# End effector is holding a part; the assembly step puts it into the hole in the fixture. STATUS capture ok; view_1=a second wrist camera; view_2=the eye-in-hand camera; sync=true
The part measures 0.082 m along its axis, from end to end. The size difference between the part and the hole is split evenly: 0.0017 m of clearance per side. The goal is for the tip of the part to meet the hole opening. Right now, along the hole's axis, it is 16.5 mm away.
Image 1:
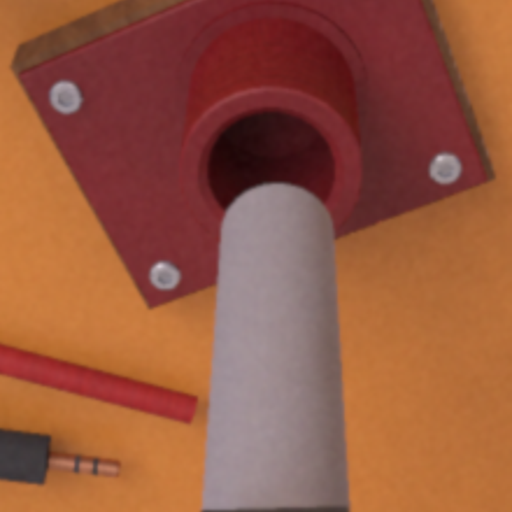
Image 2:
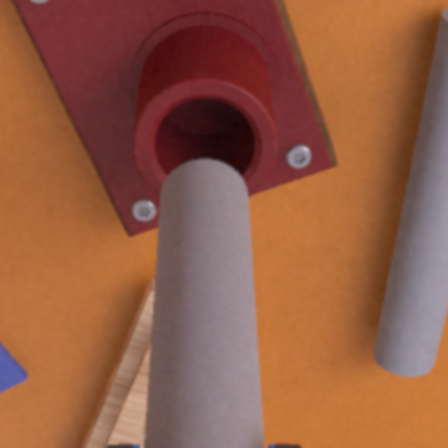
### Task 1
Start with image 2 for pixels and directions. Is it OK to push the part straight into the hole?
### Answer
Yes. It's lined up and straight, so guide it straight in.
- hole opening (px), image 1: [271, 176]
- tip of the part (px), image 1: [277, 235]
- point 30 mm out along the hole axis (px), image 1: [269, 288]
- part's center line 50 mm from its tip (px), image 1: [276, 477]
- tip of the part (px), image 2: [204, 199]
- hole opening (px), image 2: [204, 149]
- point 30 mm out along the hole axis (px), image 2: [204, 236]
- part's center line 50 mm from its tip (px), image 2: [204, 388]
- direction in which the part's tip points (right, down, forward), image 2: [0.00, -0.62, 0.79]
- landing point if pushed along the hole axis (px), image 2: [204, 153]
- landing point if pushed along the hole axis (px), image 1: [277, 176]
